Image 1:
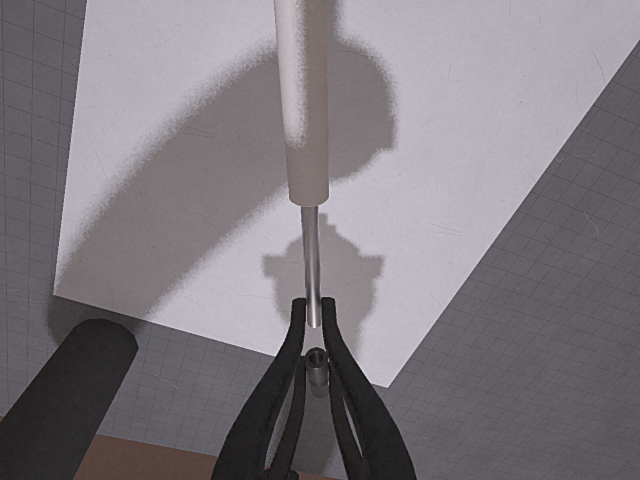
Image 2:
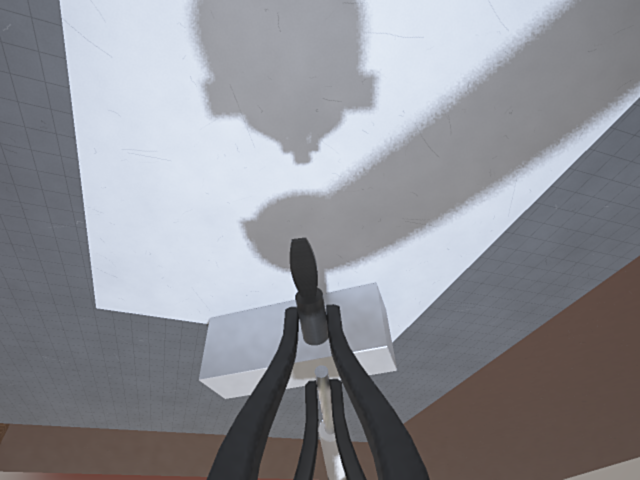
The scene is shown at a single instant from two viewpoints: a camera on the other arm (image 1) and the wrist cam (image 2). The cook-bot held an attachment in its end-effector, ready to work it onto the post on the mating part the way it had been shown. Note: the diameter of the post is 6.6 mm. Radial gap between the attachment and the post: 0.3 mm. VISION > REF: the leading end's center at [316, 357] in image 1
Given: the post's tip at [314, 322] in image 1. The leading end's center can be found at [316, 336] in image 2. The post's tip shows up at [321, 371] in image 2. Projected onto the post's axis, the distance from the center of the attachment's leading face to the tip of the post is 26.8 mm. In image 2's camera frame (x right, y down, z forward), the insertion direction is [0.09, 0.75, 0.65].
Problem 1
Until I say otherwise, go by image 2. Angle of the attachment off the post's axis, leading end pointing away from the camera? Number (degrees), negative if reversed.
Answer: -11
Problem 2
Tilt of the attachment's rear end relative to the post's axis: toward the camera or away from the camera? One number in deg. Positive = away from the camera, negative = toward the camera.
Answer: 11
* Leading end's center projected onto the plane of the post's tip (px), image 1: [314, 320]
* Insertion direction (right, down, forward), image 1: [-0.02, -0.81, -0.58]
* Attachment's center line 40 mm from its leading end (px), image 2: [302, 259]
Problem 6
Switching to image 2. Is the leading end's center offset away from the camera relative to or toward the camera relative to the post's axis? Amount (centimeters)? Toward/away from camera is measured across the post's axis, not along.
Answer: Away, 0.1 cm
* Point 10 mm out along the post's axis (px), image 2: [319, 360]
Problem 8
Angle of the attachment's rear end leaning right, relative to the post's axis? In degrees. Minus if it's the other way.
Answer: -1
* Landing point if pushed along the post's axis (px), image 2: [321, 368]
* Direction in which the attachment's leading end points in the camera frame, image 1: [-0.06, -0.68, -0.73]
